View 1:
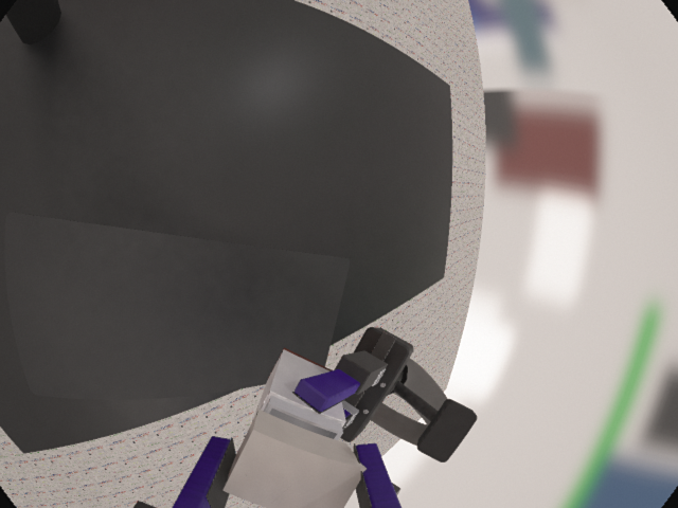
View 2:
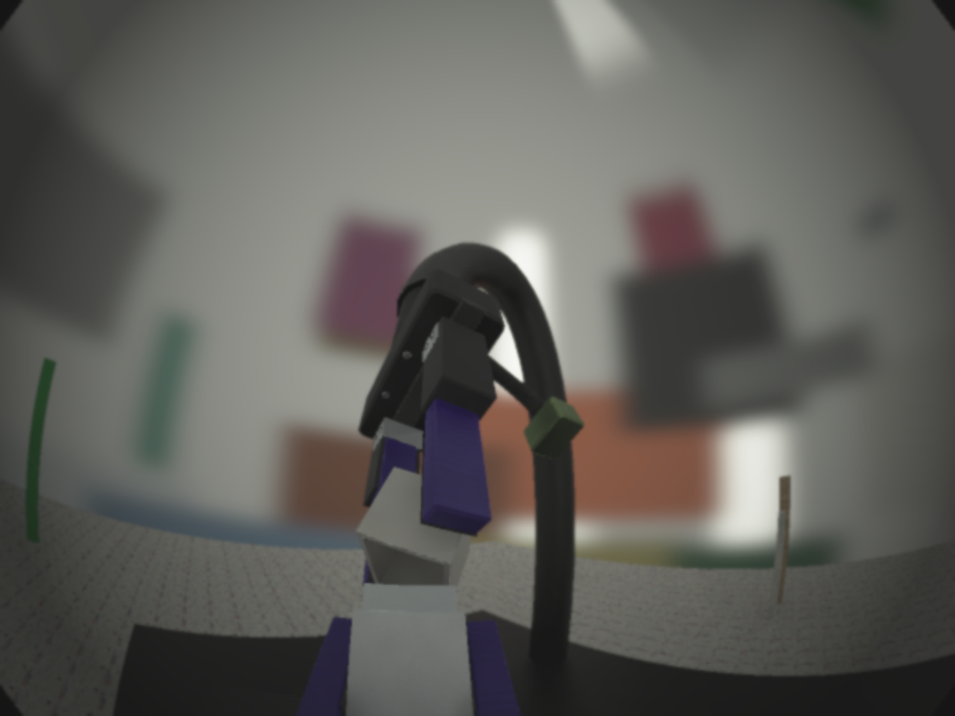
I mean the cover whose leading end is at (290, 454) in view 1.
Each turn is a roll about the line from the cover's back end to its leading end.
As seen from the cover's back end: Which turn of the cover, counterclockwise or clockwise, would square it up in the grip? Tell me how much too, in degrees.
counterclockwise, 25°
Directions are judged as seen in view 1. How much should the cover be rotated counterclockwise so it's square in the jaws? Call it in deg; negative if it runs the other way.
25
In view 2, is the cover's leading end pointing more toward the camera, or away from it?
toward
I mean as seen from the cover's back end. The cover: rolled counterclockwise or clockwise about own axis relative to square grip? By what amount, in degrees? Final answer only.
clockwise, 25°
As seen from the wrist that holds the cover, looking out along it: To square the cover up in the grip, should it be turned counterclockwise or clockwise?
counterclockwise
